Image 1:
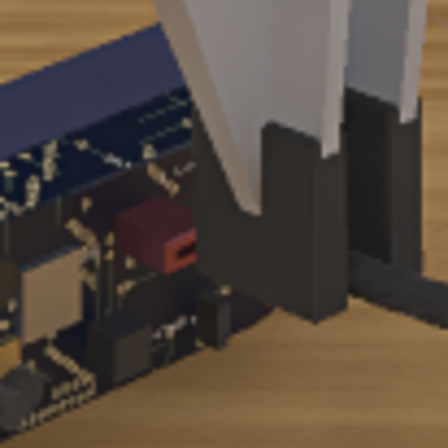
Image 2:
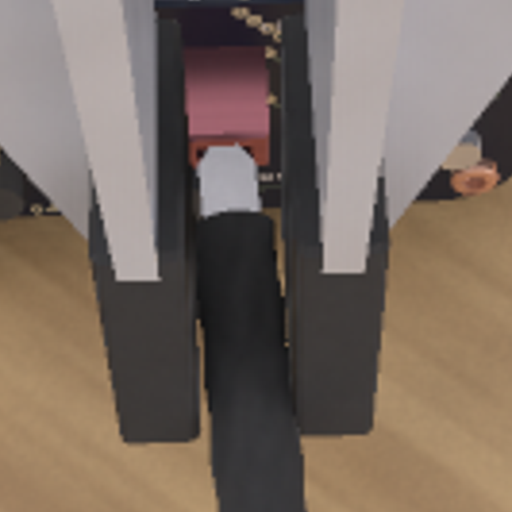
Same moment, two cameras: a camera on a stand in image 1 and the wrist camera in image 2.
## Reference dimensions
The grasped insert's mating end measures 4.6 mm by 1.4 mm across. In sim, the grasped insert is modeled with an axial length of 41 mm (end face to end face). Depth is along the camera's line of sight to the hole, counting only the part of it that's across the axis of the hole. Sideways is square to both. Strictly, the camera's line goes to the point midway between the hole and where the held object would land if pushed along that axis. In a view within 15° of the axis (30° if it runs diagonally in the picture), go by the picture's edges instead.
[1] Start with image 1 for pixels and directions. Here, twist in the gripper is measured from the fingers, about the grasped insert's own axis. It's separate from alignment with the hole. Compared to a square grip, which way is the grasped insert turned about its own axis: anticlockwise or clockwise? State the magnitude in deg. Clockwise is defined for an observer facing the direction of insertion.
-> Anticlockwise, 0.2 degrees
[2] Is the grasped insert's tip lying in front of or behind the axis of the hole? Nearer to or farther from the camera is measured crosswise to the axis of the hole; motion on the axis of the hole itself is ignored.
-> In front
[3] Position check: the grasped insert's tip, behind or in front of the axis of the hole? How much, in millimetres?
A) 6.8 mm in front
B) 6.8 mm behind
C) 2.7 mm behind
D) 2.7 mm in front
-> D
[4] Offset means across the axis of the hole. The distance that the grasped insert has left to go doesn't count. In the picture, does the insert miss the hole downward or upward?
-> It misses upward in the picture.
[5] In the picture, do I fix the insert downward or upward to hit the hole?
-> Fix it downward in the picture.
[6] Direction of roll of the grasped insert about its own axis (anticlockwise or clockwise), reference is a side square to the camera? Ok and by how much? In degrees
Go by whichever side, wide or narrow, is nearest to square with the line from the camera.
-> Can't tell exactly from this view: somewhere between 26.0 degrees anticlockwise and 70.0 degrees anticlockwise. A closer look or another angle would help.
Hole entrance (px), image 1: (190, 249)
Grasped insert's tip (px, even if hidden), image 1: (207, 225)
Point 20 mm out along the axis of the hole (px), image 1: (305, 310)
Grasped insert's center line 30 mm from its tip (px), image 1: (392, 288)
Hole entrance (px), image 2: (224, 153)
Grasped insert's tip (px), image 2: (224, 149)
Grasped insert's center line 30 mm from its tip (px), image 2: (257, 459)
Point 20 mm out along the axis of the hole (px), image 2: (232, 359)
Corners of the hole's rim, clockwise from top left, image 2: (195, 148), (252, 146), (253, 158), (196, 160)
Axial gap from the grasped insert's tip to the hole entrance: 2.7 mm
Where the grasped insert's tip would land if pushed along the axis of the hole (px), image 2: (223, 122)
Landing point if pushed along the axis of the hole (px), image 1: (192, 217)
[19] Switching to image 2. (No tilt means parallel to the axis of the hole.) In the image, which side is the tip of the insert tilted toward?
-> Left
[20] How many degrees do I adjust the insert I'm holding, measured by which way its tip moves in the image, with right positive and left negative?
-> 2.9°
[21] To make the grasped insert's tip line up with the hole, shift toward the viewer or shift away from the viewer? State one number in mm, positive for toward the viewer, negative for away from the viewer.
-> -4.5
